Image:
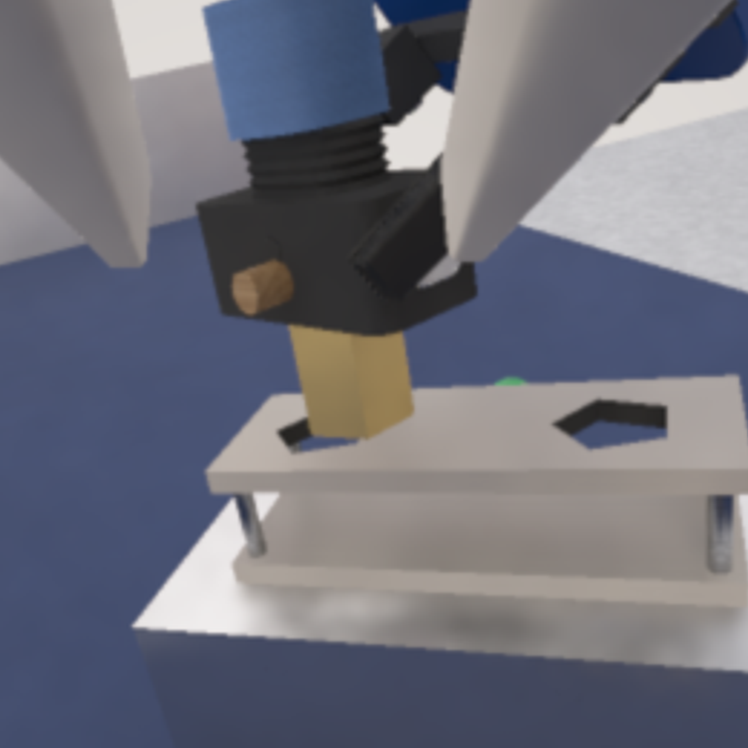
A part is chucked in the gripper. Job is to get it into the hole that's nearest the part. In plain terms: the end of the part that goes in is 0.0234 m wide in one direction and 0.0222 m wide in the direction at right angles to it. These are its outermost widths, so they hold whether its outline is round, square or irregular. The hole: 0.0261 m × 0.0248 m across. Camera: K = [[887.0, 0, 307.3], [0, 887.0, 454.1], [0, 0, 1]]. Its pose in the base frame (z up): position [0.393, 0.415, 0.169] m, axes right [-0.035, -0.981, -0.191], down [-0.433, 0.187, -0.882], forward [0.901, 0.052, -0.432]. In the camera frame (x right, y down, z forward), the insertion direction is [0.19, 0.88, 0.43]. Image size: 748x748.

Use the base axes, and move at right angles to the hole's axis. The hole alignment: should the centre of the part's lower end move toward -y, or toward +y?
+y
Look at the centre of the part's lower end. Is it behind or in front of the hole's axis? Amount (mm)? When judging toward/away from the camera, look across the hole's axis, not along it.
in front, 22.2 mm
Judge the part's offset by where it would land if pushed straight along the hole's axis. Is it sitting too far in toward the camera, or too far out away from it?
Too far in toward the camera
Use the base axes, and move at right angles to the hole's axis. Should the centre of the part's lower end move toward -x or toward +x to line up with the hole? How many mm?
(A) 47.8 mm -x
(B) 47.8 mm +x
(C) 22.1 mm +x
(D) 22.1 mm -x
C
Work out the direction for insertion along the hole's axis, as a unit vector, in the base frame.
[0.00, 0.00, -1.00]
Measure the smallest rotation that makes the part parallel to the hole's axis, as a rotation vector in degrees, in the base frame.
[0, -2, 0]
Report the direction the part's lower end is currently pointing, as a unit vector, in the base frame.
[-0.04, 0.00, -1.00]
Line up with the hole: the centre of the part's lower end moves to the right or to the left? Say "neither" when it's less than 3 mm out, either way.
left
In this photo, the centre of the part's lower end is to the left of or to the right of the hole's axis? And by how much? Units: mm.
right, 9.0 mm
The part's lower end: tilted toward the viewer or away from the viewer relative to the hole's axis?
toward
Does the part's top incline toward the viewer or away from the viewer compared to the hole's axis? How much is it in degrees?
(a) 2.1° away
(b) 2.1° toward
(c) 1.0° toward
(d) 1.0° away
a
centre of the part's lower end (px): x=361, y=420
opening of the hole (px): x=324, y=429
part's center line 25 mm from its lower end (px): x=342, y=313
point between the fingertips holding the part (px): x=299, y=258
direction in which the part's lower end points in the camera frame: [0.19, 0.90, 0.40]
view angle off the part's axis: 68.0°
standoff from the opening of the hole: 10.6 mm
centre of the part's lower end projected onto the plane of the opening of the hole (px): x=368, y=461
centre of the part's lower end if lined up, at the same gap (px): x=316, y=391
